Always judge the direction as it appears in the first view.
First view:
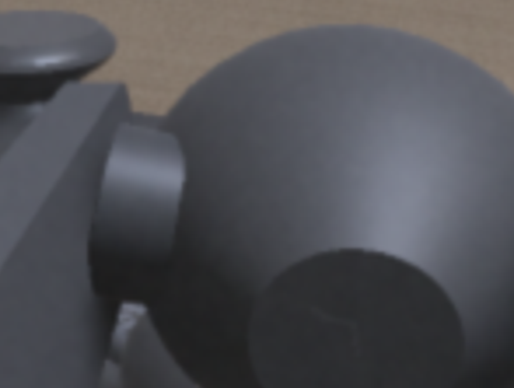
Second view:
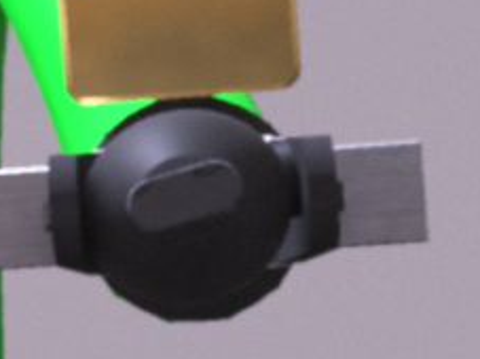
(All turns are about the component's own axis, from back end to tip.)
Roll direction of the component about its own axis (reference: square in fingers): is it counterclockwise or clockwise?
Clockwise
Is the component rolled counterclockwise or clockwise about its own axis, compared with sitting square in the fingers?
Clockwise
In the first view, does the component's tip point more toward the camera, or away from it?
Away
